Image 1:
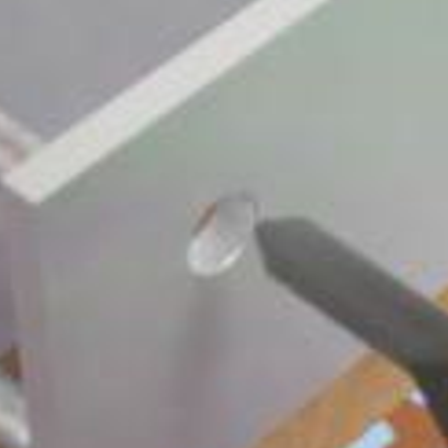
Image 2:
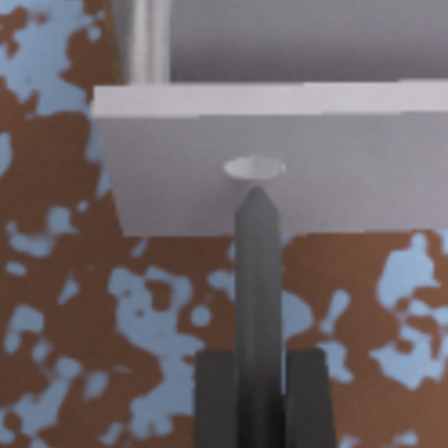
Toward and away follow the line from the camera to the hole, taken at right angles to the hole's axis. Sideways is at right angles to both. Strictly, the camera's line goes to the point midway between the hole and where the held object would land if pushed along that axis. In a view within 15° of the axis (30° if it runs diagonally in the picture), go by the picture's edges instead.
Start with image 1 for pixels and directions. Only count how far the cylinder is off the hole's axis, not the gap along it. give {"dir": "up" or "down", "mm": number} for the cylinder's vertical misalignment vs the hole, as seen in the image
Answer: {"dir": "up", "mm": 2}

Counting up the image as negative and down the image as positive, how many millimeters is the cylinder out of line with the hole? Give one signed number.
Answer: -2 mm

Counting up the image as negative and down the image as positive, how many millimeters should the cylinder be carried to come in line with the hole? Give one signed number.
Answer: +2 mm

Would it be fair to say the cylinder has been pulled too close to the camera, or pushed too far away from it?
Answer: pulled

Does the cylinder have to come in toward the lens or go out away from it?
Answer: out
